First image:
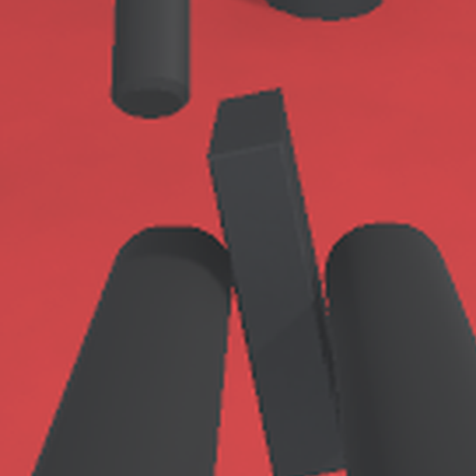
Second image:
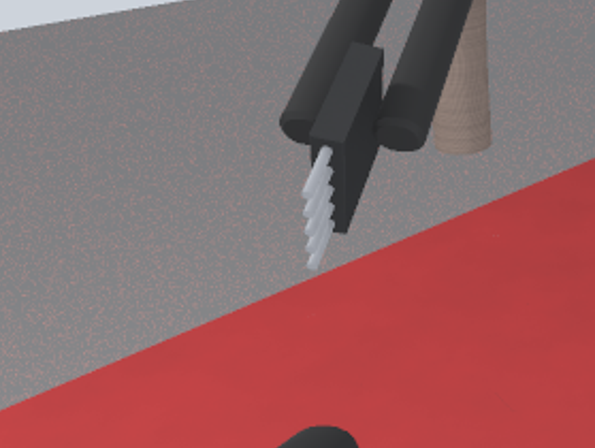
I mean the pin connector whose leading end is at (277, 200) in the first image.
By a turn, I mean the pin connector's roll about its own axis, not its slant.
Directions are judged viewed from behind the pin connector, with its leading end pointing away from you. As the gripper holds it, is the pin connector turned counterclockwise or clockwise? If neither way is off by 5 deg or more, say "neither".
Counterclockwise
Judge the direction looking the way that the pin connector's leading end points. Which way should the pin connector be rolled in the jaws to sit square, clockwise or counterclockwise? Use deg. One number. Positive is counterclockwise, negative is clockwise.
-11
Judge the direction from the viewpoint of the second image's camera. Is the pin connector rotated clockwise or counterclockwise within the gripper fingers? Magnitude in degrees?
Clockwise, 11 deg
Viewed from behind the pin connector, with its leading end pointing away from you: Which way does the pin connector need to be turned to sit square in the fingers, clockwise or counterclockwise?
Clockwise
